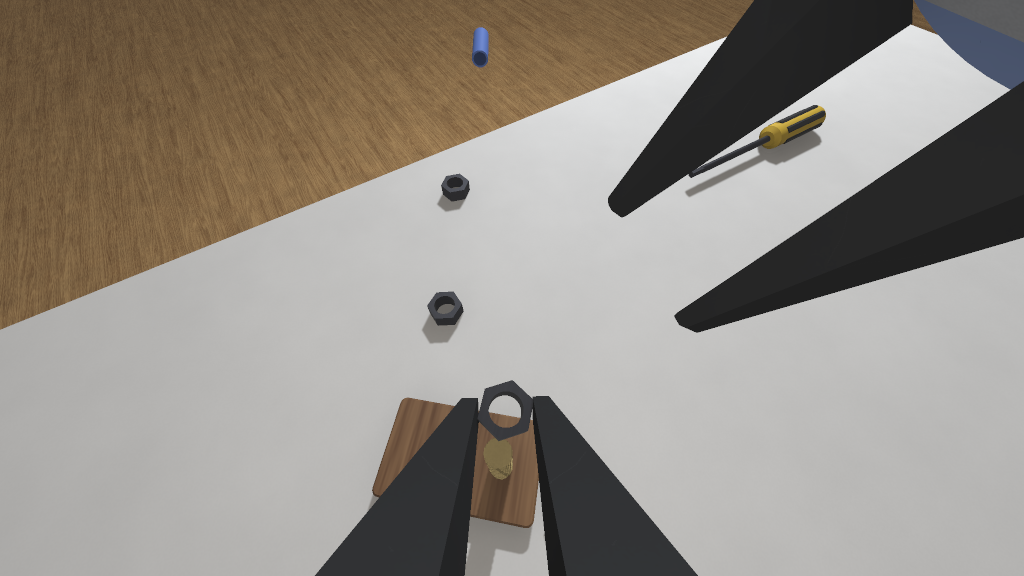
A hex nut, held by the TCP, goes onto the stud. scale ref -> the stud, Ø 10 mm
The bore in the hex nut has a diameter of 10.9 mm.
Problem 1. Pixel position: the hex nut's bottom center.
[504, 412]
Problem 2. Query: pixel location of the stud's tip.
[497, 452]
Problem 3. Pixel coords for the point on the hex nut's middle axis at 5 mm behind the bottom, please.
[505, 410]
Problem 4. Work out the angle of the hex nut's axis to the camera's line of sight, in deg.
7°
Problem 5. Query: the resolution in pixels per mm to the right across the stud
3.0
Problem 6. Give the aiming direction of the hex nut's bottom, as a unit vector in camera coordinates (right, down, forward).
[-0.06, 0.41, 0.91]
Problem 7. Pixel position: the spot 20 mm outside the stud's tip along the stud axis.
[495, 441]
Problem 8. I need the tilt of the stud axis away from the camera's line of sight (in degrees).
8°
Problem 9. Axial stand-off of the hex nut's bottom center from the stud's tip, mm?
Unclear from nearly end-on: roughly 0 to 13 mm. A look from the side would settle it.
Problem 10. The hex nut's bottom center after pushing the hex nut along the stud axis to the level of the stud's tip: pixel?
[505, 417]
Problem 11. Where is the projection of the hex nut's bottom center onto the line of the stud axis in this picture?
[497, 449]
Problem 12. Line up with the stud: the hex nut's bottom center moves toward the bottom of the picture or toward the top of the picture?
down
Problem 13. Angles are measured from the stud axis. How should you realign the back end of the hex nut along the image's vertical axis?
Tilt it up
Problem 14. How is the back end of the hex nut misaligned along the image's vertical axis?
Tilted down
